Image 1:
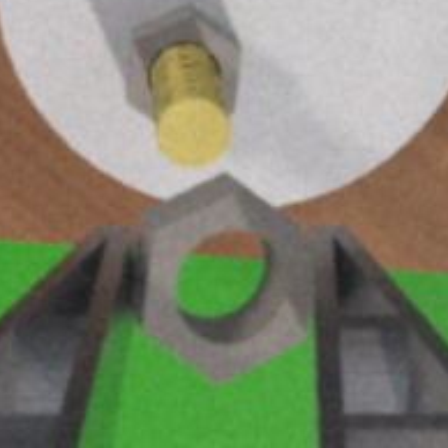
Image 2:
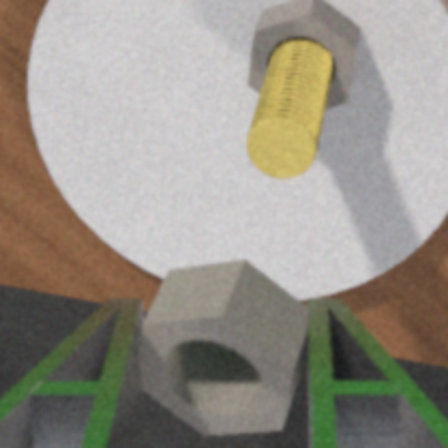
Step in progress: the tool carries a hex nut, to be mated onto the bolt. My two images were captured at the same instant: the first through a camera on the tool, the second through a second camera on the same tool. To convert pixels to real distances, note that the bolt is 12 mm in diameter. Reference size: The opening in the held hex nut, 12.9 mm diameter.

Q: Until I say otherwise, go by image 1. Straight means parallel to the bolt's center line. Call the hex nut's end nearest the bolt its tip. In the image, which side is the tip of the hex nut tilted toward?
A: Left

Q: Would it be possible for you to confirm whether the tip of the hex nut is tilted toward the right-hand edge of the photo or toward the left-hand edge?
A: It is tilted toward the left-hand edge.

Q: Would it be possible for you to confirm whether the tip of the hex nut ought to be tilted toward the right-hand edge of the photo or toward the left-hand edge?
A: It ought to be tilted toward the right-hand edge.

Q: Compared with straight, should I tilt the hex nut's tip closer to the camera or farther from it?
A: Closer to the camera.

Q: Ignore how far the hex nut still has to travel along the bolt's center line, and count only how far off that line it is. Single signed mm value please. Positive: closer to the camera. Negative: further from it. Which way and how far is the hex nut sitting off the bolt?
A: -0.9

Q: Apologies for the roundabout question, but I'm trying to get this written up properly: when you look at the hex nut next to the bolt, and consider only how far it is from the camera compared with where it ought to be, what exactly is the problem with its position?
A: It's too far from the camera
